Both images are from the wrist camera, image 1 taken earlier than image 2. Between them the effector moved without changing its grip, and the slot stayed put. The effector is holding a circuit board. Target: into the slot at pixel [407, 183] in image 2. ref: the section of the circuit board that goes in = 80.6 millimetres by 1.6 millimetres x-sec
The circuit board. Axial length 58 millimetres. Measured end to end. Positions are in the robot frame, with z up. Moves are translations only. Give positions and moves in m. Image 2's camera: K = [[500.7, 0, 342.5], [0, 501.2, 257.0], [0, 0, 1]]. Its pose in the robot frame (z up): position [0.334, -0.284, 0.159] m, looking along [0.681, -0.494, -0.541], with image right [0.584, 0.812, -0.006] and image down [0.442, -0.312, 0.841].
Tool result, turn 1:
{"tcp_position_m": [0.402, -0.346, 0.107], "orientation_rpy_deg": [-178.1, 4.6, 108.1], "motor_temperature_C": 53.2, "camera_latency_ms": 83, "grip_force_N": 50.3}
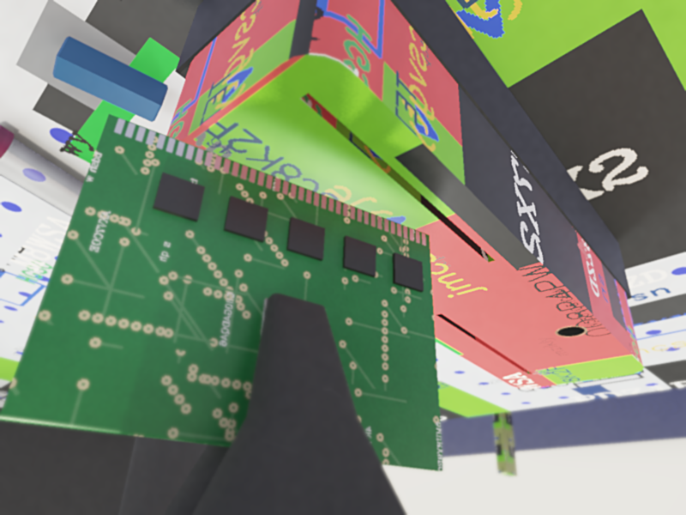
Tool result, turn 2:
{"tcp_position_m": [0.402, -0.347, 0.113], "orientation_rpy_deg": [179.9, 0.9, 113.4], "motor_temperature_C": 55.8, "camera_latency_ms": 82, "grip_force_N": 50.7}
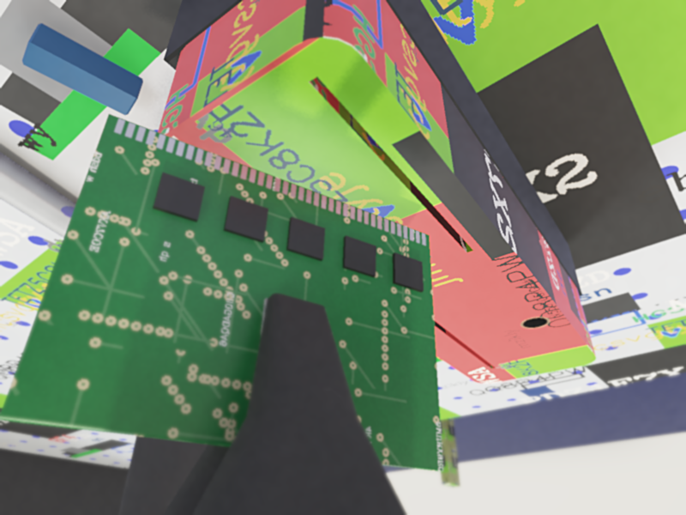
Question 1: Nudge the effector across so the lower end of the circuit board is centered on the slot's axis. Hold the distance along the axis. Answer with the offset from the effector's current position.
[0.028, 0.016, 0.000]
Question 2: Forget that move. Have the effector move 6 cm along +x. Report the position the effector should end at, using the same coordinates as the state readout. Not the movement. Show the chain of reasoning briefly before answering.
Now at [0.402, -0.347, 0.113]
Move by [0.060, 0.000, 0.000]
x: 0.402 + 0.060 = 0.462
y: -0.347 + 0.000 = -0.347
z: 0.113 + 0.000 = 0.113
Answer: [0.462, -0.347, 0.113]
